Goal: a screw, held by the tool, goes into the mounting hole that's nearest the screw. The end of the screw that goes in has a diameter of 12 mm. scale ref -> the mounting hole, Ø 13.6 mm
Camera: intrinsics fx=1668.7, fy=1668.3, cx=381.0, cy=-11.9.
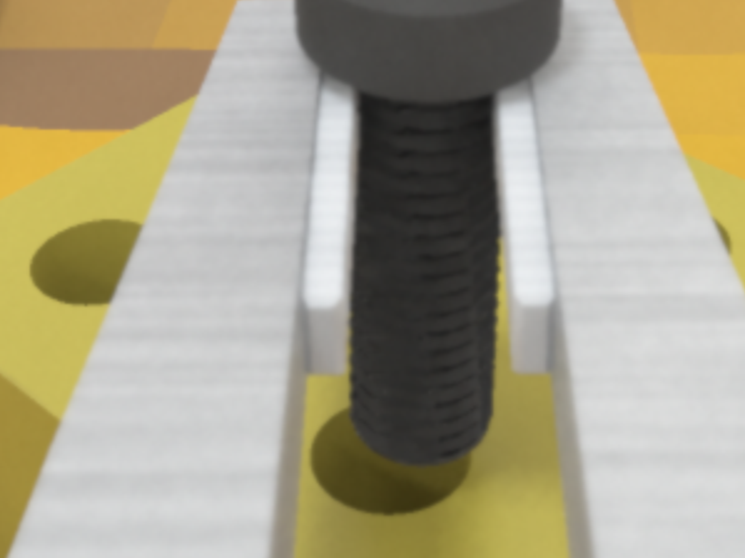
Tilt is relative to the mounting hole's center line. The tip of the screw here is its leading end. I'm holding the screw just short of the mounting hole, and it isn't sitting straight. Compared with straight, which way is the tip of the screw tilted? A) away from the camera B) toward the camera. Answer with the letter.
A
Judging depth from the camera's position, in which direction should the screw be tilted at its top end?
Away from the camera's position
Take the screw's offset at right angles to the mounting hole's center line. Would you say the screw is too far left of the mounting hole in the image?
No
